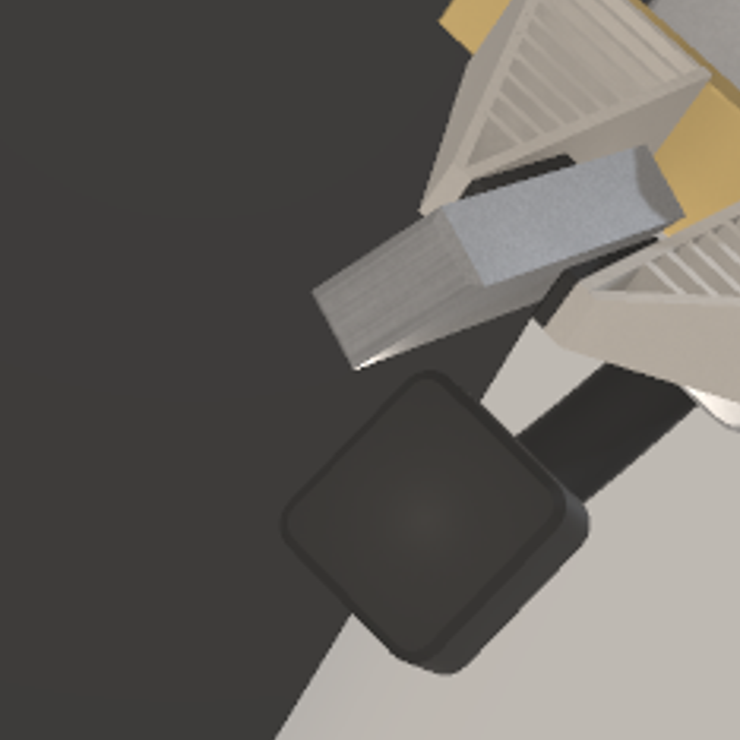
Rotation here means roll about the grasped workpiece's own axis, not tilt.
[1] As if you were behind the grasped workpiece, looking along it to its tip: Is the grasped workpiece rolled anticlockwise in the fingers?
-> Yes
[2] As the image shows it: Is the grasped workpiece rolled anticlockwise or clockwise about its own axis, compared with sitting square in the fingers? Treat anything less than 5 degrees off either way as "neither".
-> Clockwise
